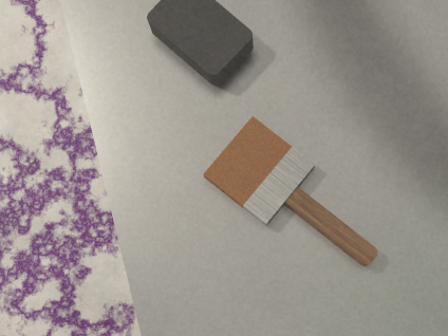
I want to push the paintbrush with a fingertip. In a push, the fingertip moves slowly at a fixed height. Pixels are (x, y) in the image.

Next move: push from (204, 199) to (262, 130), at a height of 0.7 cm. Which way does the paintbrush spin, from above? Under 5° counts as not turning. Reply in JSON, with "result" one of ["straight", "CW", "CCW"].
{"result": "CW"}
